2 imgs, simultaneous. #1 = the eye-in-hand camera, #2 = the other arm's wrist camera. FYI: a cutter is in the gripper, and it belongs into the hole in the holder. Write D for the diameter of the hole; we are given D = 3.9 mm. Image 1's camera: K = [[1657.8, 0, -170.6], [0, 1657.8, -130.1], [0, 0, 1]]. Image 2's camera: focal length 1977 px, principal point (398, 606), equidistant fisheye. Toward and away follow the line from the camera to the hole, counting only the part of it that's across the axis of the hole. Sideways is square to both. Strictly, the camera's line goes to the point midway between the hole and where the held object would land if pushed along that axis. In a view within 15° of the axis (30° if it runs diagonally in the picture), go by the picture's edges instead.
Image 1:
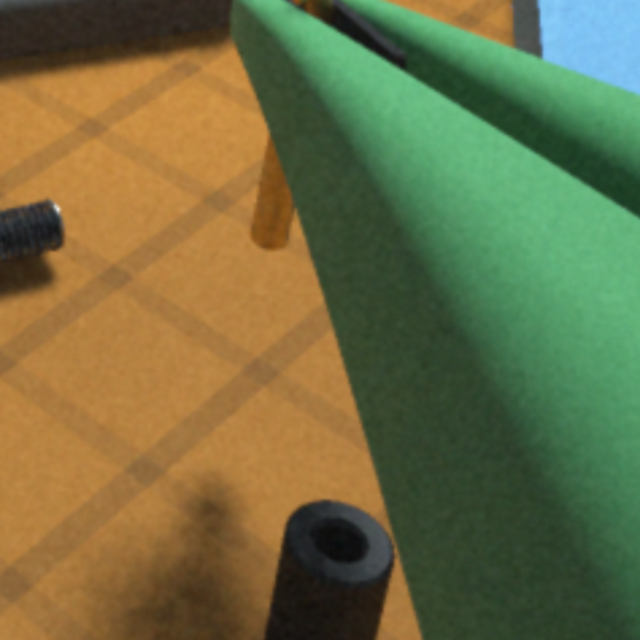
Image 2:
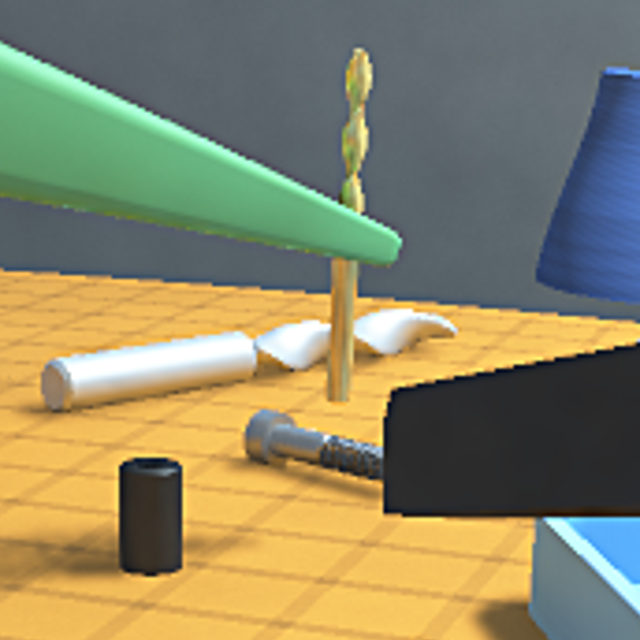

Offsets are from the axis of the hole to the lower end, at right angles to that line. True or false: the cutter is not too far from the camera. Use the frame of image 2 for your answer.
False

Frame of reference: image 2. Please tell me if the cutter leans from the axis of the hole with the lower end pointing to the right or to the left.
left

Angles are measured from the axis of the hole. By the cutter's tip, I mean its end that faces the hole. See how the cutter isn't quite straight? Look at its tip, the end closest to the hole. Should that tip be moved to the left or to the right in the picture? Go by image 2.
Right

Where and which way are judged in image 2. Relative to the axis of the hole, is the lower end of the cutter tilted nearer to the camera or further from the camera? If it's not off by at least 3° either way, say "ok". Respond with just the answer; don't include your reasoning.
ok

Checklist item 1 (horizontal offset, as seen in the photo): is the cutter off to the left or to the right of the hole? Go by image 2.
Right

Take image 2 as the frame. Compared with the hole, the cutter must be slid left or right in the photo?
Left
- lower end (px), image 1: (268, 240)
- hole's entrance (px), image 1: (340, 539)
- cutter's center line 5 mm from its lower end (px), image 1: (276, 200)
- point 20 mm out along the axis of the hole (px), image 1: (377, 364)
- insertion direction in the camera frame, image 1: [0.00, 0.88, 0.47]
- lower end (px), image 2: (337, 401)
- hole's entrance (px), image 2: (151, 464)
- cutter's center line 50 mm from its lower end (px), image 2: (359, 63)
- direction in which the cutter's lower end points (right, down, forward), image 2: [-0.07, 0.94, 0.34]
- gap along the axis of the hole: 6 mm
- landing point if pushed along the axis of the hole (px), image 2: (336, 443)
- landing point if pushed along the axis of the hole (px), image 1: (260, 291)

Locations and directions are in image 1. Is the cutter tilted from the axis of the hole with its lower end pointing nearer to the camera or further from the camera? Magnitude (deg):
nearer, 2°

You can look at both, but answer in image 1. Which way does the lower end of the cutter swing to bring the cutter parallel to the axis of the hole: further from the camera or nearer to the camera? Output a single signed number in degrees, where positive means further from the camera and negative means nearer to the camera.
+2
